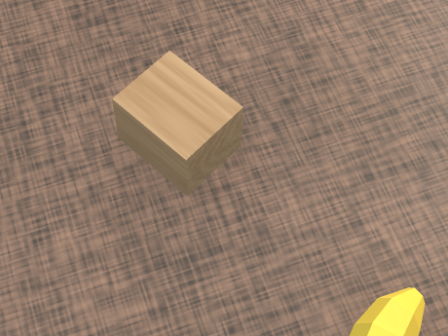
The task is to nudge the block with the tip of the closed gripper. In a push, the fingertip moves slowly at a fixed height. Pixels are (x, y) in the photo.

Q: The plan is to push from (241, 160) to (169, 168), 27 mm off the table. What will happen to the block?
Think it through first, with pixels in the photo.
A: In the photo, it goes mostly left.
The center of mass is at (178, 122). Projected to the push's height, it's at (177, 111).
The push's line passes below the center of mass.
Pushing left, below the center of mass, turns it clockwise.
Answer: It slides, and turns clockwise by about 30° (seen from above).
